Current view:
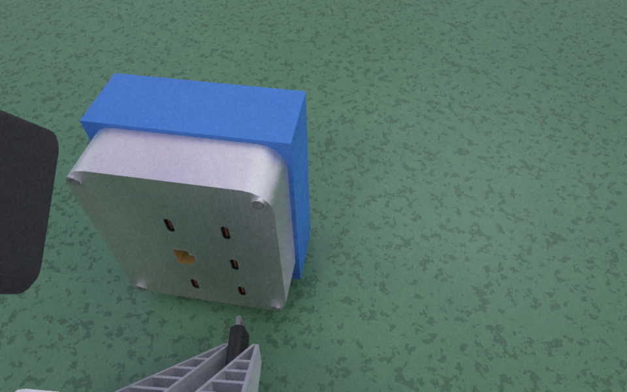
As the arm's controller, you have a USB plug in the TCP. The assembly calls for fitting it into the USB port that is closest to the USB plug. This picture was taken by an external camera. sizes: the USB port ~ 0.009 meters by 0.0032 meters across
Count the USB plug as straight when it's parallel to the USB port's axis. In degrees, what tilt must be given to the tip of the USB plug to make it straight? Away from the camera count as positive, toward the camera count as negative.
-19°
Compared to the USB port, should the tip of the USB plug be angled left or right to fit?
Right.
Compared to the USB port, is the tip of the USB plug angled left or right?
Left.
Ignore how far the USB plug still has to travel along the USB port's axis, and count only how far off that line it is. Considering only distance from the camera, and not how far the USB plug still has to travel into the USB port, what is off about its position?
It is too far from the camera
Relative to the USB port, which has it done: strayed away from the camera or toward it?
away
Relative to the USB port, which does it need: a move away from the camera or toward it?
toward
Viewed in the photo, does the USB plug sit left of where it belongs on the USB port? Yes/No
No
